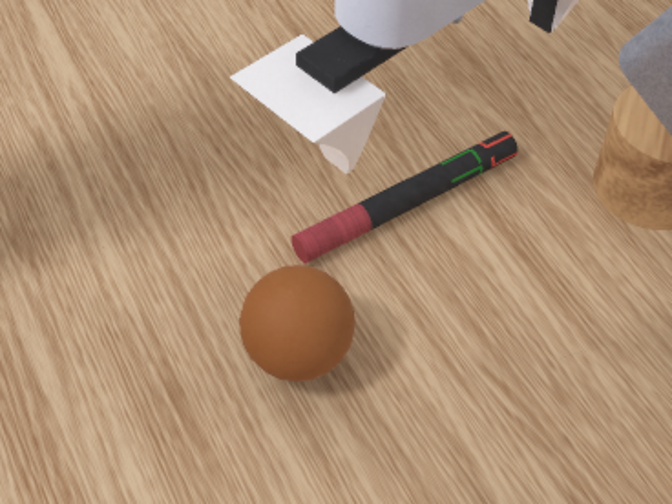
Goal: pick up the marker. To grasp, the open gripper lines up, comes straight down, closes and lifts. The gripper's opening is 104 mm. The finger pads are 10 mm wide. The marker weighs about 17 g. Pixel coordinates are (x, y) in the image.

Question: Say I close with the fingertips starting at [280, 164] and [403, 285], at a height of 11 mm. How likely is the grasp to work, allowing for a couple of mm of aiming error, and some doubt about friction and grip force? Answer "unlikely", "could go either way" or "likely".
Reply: could go either way
